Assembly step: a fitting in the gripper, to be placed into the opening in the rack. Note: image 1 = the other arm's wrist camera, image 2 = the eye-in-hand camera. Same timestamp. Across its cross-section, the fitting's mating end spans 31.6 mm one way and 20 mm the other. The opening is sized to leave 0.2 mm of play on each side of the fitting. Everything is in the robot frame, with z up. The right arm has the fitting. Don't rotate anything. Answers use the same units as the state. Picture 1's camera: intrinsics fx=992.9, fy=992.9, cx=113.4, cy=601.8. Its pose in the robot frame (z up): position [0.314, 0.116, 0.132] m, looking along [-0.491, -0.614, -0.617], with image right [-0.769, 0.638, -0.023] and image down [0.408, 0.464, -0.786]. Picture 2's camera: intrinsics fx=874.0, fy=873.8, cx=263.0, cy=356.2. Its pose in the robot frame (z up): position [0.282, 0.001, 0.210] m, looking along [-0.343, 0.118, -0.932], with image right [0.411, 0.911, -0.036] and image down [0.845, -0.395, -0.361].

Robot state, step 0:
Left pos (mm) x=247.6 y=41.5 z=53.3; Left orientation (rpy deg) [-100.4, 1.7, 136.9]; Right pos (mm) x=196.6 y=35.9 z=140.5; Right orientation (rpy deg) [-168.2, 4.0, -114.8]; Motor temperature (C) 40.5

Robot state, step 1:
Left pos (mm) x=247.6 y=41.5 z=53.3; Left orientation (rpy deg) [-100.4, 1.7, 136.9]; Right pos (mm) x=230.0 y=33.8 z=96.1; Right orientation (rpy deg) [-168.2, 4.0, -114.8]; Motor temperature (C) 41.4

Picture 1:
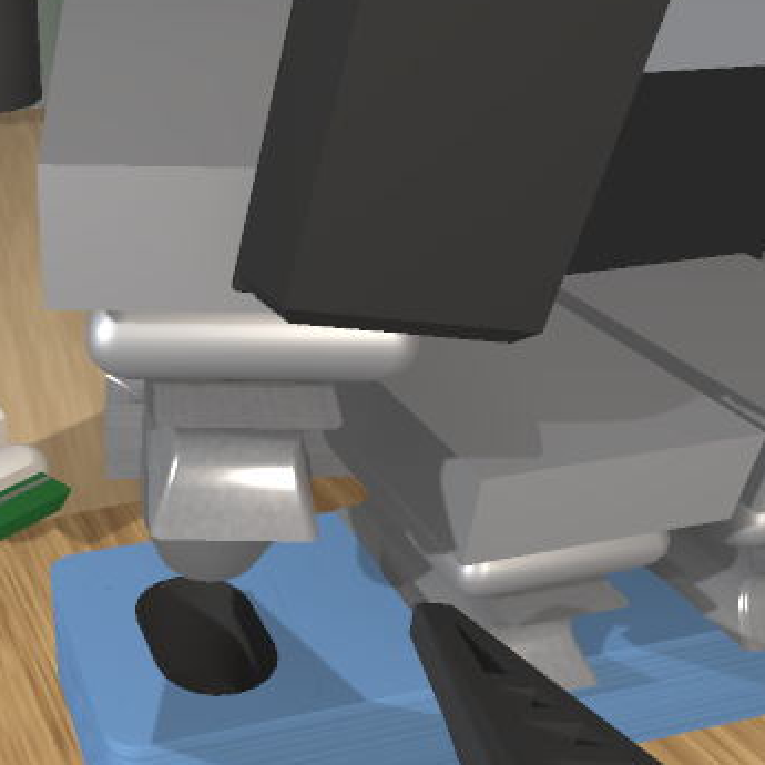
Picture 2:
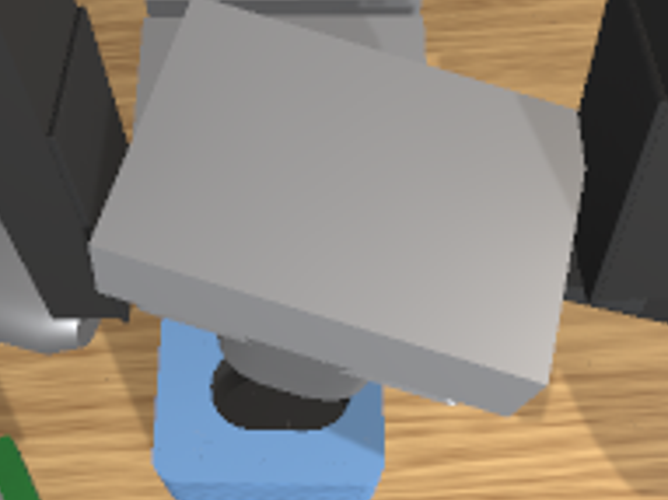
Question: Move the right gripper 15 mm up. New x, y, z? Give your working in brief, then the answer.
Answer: Now at x=230.0 y=33.8 z=96.1
Move by x=0.0 y=0.0 z=15.0
x: 230.0 + 0.0 = 230.0
y: 33.8 + 0.0 = 33.8
z: 96.1 + 15.0 = 111.1
Answer: x=230.0 y=33.8 z=111.1
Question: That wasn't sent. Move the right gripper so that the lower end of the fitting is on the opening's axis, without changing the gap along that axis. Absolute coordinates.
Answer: x=227.5 y=32.0 z=96.1
